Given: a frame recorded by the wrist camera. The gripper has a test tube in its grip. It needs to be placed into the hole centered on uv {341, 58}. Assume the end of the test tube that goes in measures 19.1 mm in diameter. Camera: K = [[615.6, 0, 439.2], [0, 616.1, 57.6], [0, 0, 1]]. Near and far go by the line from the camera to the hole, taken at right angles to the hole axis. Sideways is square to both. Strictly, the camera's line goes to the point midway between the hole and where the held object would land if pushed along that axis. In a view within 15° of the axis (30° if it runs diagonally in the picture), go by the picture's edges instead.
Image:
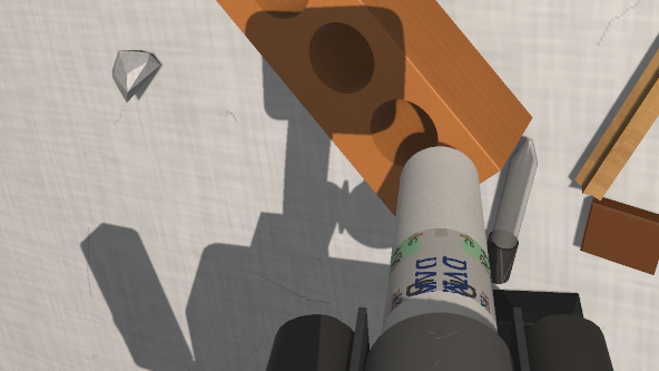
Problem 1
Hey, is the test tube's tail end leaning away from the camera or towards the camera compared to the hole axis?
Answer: towards

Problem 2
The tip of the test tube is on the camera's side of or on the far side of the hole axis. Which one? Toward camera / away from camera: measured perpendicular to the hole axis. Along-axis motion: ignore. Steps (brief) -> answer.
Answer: Tip at (439, 179), hole at (341, 58)
Gap along the axis ≈ 10.3 mm
Pushed straight in, it lands at (454, 160)
Its miss has a component of 17.7 px towards the camera
Scale that way ≈ 3.15 px/mm
Offset = 17.7 / 3.15 = 5.6 mm
Answer: camera's side

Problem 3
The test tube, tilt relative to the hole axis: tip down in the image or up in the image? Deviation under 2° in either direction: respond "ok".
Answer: up
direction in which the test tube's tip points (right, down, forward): [0.00, -0.32, 0.95]
